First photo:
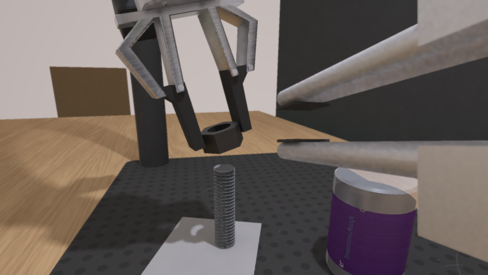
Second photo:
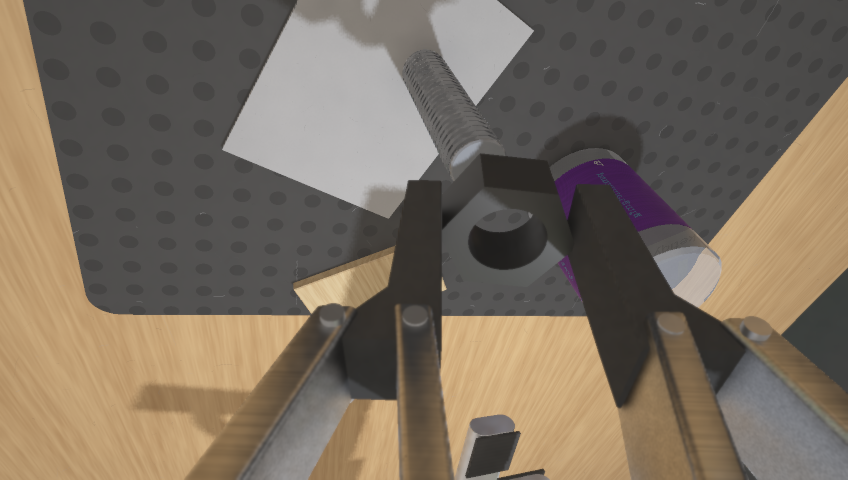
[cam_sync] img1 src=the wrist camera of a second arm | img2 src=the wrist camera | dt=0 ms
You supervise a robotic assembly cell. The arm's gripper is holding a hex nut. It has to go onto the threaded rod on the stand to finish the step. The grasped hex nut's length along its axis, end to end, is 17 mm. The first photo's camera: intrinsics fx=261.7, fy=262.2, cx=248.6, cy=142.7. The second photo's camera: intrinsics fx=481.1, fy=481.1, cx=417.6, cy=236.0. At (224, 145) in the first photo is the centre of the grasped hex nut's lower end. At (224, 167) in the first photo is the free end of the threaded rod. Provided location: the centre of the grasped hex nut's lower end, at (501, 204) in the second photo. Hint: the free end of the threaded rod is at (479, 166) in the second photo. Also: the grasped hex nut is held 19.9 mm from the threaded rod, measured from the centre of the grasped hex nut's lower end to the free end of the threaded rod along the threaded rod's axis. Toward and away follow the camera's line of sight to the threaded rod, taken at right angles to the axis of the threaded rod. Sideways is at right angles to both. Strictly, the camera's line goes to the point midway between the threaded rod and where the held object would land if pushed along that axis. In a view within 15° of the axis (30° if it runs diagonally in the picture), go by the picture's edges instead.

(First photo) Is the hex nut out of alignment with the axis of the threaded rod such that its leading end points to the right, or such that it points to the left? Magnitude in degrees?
Right, 15 degrees
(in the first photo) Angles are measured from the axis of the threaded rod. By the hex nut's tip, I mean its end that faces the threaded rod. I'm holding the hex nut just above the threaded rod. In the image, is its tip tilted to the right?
Yes
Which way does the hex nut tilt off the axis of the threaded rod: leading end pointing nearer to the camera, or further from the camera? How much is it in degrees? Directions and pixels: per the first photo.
Further, 3 degrees
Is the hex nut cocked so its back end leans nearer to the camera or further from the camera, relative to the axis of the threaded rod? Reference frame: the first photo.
Nearer
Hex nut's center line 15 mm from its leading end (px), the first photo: (219, 129)
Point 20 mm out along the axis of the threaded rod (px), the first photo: (224, 145)
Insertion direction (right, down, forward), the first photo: [-0.01, 0.97, 0.25]
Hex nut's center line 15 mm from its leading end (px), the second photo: (506, 236)
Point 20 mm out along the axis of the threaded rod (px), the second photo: (500, 203)
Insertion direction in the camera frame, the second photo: [-0.22, -0.65, 0.73]
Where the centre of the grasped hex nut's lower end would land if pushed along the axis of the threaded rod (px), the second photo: (479, 167)
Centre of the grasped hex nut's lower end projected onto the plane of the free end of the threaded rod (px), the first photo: (224, 167)
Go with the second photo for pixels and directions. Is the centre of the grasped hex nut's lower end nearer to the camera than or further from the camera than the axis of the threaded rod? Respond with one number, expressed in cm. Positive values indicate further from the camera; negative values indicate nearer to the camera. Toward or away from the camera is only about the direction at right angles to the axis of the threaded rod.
0.0
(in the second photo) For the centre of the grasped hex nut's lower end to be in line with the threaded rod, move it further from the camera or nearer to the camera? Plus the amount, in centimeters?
0.0 cm
